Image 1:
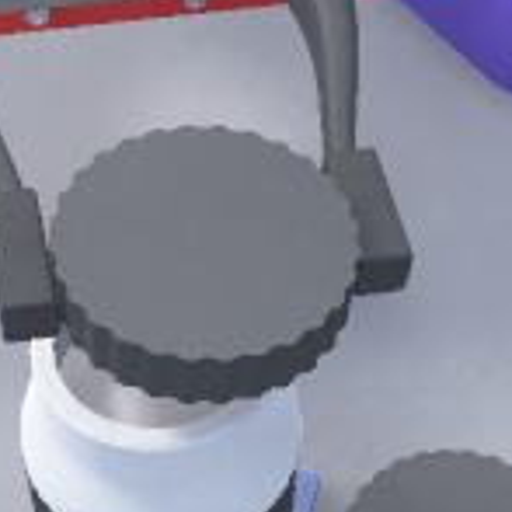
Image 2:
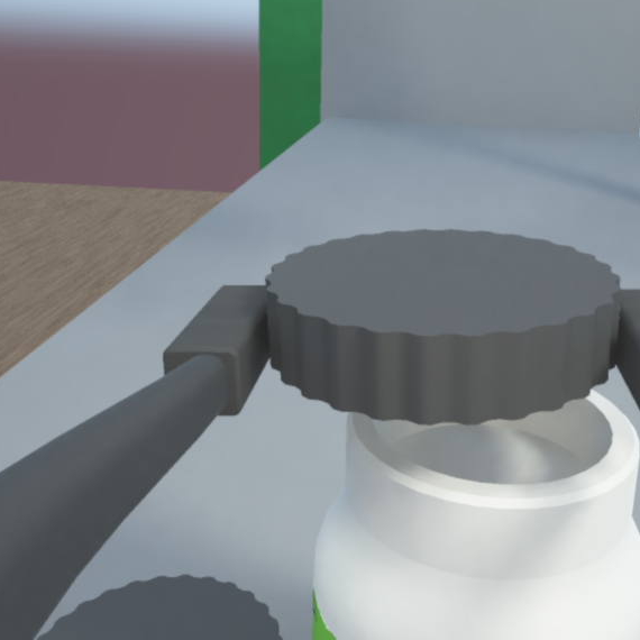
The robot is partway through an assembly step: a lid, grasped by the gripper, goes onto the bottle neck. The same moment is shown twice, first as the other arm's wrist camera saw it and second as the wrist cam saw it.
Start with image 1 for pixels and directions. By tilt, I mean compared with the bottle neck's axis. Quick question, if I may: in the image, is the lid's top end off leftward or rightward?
It is off 3° rightward.
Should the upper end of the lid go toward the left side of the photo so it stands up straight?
Yes
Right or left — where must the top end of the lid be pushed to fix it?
It must be pushed to the left.
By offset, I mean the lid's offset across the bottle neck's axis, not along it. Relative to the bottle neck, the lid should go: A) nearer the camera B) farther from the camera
A
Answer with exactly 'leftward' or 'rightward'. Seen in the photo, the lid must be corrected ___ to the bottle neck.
leftward
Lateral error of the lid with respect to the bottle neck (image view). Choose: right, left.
Right
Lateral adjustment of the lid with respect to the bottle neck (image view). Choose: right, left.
Left
